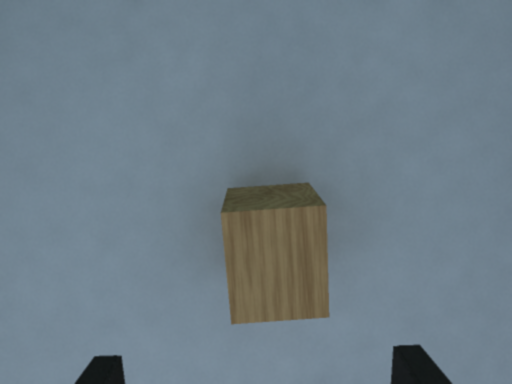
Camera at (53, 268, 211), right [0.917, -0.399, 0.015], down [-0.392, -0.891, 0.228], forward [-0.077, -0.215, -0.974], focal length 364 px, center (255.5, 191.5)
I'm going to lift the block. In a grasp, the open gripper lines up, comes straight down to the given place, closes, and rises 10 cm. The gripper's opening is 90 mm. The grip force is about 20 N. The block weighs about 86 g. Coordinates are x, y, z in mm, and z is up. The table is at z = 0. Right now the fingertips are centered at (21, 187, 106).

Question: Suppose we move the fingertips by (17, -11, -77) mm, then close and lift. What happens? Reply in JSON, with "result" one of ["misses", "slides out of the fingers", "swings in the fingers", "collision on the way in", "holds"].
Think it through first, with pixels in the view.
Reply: Open fingertips: (209, 278) and (374, 272)
Their height above the table: 28 mm
Way in: clear.
The fingers overlap it by 23 mm from their tips.
Width at the pads: 49 mm
Once gripped, the pads press on it about 5° from head-on.
Weight: about 86 g
Center of mass: (273, 246), 16 mm horizontally from the middle of where it's gripped
The pads can hold that.
Answer: {"result": "holds"}
